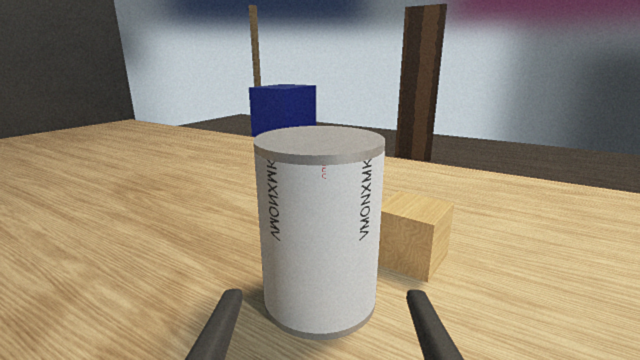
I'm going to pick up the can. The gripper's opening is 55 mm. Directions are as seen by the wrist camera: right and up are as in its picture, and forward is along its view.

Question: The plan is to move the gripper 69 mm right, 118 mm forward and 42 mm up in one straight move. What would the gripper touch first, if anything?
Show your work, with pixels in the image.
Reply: Path of the gripper's tip: (324, 295) to (424, 175)
Height above the table: 78 mm to 78 mm
After 69 mm, a finger hits the can at (324, 219).
Answer: The can

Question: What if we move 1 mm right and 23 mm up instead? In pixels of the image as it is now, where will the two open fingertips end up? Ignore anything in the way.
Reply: (247, 227) and (410, 228)

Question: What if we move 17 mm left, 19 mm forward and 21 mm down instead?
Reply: (209, 331) and (349, 331)

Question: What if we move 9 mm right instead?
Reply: (269, 294) and (433, 295)

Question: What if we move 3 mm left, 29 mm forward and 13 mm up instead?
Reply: (252, 242) and (382, 242)

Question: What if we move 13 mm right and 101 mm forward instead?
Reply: (299, 241) and (386, 241)

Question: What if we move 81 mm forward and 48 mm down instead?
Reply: (274, 332) and (370, 332)

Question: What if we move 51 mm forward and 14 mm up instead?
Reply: (266, 230) and (379, 230)
